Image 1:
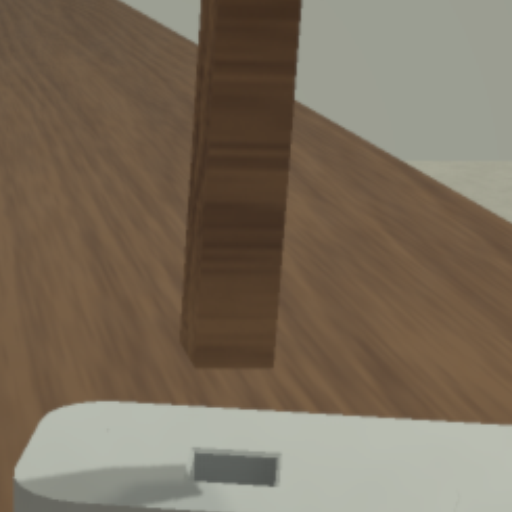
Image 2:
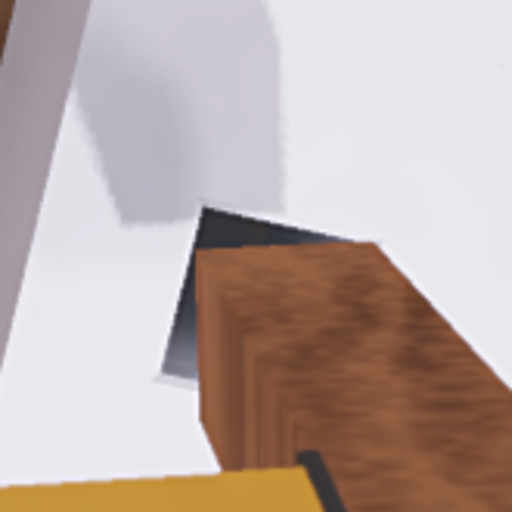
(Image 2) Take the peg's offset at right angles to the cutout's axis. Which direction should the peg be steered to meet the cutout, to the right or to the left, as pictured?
It should be steered to the right.
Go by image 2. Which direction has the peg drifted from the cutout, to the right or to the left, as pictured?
It has drifted to the left.
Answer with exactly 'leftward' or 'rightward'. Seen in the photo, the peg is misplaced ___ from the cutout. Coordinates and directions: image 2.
leftward
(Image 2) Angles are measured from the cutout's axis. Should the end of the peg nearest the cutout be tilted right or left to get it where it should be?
left
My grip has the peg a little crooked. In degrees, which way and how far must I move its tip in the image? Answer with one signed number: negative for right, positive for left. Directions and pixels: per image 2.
2°
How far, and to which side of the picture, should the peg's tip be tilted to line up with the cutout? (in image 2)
2° to the left
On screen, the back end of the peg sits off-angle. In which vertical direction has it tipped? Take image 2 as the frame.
Down
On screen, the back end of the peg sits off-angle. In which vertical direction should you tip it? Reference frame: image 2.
Up
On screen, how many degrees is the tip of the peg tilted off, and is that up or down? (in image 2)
2°, up
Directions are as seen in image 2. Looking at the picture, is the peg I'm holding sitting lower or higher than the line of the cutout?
higher
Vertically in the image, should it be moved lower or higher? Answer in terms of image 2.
Lower
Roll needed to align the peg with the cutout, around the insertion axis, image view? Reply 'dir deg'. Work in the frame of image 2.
cw 16
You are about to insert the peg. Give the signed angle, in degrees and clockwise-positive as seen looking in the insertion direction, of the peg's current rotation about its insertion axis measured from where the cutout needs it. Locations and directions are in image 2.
-16°
